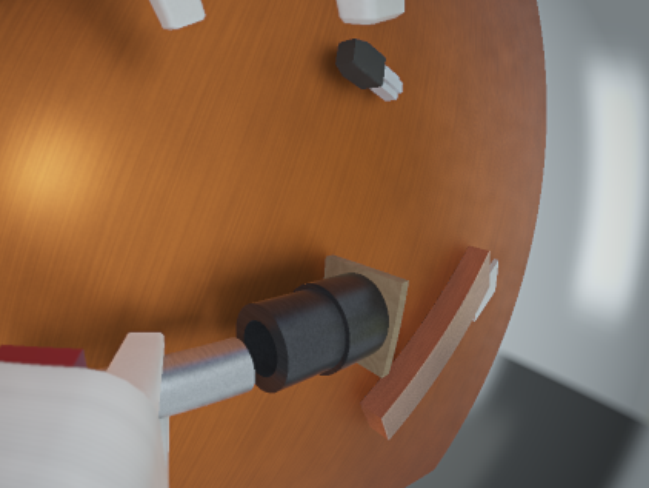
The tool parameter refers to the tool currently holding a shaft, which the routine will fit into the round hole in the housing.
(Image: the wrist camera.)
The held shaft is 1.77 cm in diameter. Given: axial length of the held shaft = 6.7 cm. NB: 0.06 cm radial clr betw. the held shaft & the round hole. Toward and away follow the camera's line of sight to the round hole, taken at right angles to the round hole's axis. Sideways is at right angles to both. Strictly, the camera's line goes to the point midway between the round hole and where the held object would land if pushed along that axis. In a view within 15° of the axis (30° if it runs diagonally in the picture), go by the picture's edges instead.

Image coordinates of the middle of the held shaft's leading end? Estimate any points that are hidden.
(239, 364)

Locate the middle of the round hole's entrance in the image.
(259, 349)

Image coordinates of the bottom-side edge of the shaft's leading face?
(247, 391)

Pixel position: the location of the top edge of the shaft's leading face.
(231, 337)

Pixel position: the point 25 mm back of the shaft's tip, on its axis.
(162, 386)

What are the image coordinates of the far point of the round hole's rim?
(246, 353)

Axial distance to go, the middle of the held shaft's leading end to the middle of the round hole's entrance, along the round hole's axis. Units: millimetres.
7.7 mm

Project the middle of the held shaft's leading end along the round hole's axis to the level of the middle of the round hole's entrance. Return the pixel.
(260, 358)

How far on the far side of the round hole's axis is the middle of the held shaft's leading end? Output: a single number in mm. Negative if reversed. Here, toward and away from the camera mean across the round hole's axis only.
1.3

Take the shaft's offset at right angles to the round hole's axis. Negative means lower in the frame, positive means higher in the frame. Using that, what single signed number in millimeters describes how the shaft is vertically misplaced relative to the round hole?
-2.9 mm
